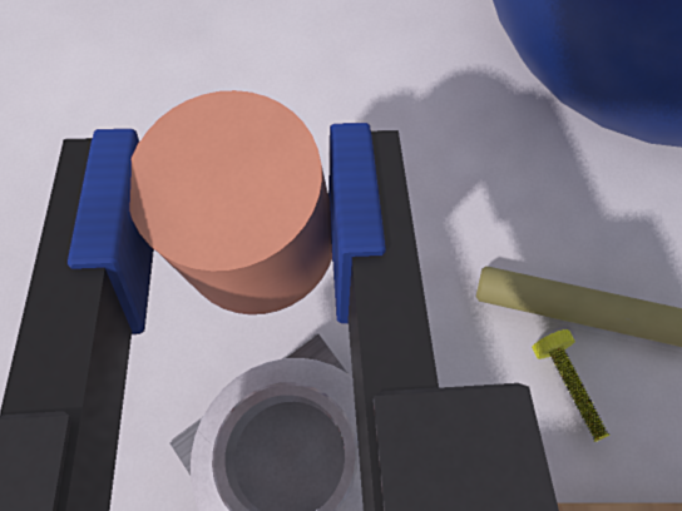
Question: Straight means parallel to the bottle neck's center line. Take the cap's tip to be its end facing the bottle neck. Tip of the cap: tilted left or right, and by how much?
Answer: Right by 3°
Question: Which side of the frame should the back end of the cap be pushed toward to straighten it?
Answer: Right
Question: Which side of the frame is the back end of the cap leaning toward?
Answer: Left
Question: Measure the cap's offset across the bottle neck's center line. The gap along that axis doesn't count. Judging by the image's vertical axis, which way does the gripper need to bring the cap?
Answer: Down
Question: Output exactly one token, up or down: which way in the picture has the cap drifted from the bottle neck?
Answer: up
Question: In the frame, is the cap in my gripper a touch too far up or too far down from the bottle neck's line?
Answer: up
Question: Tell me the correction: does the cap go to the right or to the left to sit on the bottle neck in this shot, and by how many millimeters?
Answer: To the right, 6.2 millimeters
